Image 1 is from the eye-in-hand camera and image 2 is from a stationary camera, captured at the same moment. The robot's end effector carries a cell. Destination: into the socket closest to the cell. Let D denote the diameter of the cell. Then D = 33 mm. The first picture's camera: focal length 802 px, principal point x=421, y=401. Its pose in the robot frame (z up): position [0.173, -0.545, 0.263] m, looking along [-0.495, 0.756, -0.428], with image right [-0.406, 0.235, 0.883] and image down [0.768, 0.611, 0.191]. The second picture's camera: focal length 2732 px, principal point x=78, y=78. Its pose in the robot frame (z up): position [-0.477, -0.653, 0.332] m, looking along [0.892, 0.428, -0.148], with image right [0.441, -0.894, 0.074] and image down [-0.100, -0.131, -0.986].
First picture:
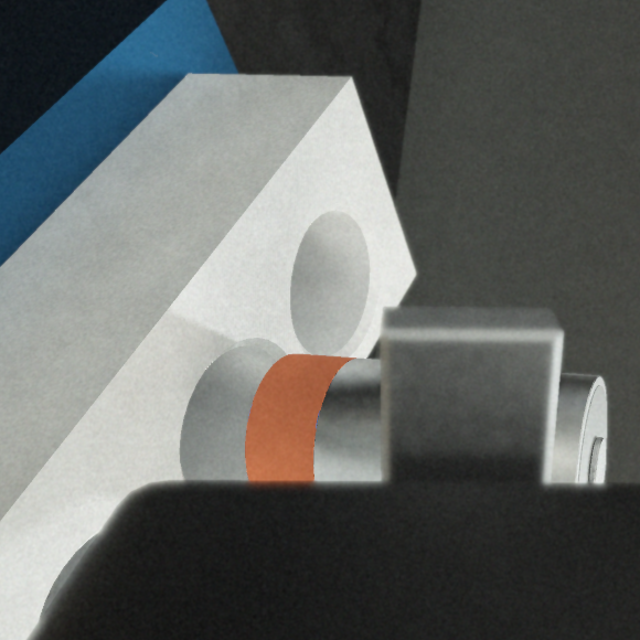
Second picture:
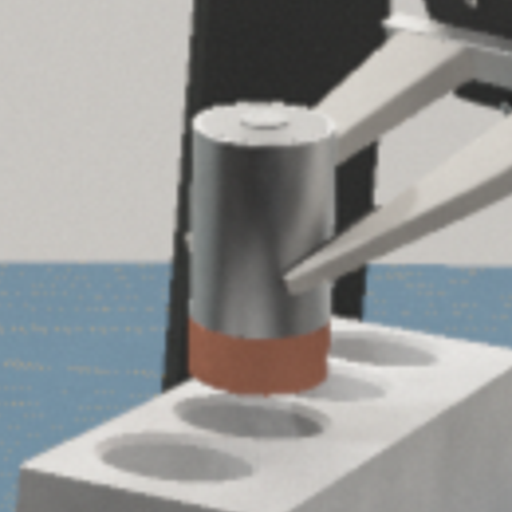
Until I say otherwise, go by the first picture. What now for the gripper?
Swing the cell's back end 7° toward the bottom of the picture and 4° to the near side, pivoting on its tip. Shift the cell 0.0010 m toward the bottom of the picture and 0.0005 m to the far side. Then slide it straight in.
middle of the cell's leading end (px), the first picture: x=289, y=434
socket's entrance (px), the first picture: x=245, y=428
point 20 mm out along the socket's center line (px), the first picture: x=325, y=449
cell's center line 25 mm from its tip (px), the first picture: x=403, y=447
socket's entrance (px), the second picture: x=252, y=416
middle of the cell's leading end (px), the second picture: x=258, y=371
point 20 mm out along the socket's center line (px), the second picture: x=259, y=333
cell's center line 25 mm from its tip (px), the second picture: x=261, y=271
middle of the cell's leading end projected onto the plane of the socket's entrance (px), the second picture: x=254, y=417
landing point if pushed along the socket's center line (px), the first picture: x=245, y=423
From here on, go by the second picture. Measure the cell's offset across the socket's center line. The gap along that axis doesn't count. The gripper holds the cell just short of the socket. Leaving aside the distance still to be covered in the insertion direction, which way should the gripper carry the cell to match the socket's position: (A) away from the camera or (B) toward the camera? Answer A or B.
A
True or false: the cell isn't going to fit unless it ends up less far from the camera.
False
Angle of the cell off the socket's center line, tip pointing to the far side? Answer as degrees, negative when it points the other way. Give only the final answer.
7
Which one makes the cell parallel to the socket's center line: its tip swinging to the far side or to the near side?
near side
